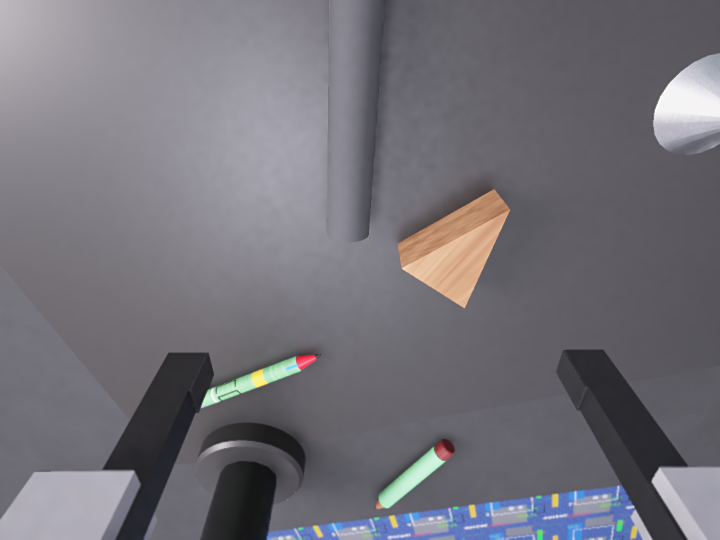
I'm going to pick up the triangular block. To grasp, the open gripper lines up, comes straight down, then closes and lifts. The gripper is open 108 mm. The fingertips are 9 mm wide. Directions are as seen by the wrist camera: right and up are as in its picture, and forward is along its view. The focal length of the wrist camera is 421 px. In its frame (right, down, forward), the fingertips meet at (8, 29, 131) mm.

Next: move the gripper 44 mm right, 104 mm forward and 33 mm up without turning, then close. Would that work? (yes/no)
yes
